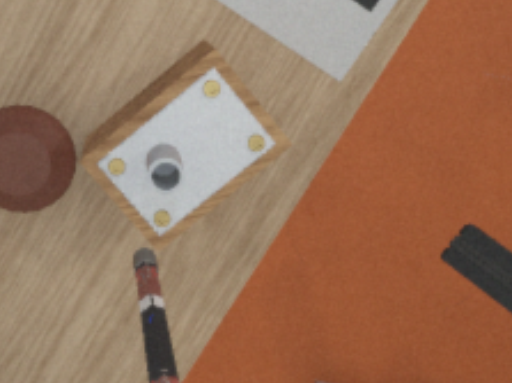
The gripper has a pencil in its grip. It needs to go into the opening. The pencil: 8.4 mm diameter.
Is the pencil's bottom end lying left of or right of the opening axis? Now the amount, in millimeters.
left, 9.9 mm
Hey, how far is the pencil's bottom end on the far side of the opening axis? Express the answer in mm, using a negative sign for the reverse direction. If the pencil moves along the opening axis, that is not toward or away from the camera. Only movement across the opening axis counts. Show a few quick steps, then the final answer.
Leading end at (144, 258), opening at (166, 176)
Gap along the axis ≈ 1.1 mm
Pushed straight in, it lands at (144, 257)
Its miss has a component of 78.7 px farther from the camera
Scale that way ≈ 2.72 px/mm
Offset = 78.7 / 2.72 = 28.9 mm
Answer: 28.9
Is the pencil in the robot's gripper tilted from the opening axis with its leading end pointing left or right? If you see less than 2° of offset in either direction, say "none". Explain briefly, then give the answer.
Leading end at (144, 258)
50 mm back along its center line: (153, 313)
If it were straight, that would be at (145, 313)
The difference has a component of 7.3 px right
At about 3.38 px/mm, that's 7.3 / 3.38 = 2.2 mm
Its tail end leans asin(2.2 / 50) = 3° that way, so its leading end points left
Answer: left
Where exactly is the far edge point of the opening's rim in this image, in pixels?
(167, 190)
